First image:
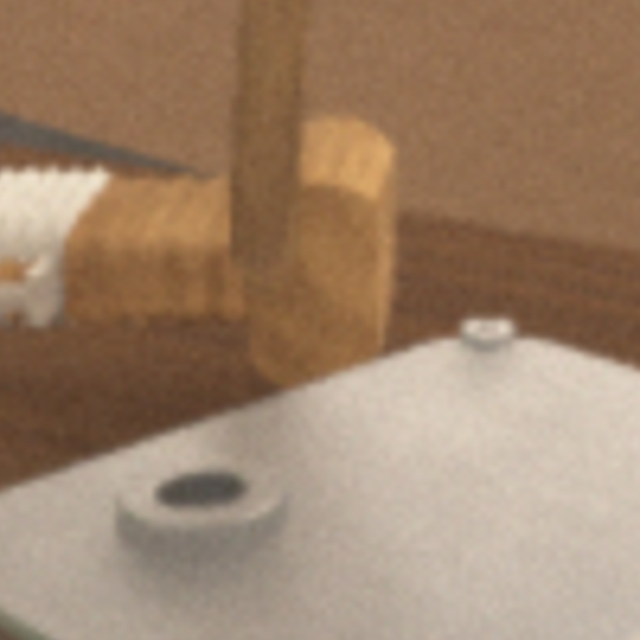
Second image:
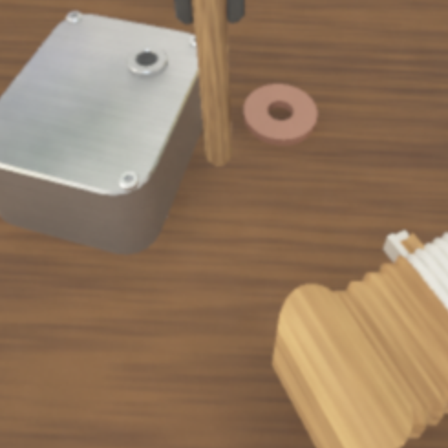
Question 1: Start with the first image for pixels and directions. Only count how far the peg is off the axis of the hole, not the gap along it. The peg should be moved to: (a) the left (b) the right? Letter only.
a
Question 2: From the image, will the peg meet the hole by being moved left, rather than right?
Yes
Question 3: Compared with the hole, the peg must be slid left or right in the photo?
Left
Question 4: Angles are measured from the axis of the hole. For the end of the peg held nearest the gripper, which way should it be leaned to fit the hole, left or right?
left
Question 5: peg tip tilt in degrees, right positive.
-3
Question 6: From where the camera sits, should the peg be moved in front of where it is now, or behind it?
in front
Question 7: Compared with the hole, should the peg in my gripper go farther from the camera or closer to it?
It should go closer to the camera.
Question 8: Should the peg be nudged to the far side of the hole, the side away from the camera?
No
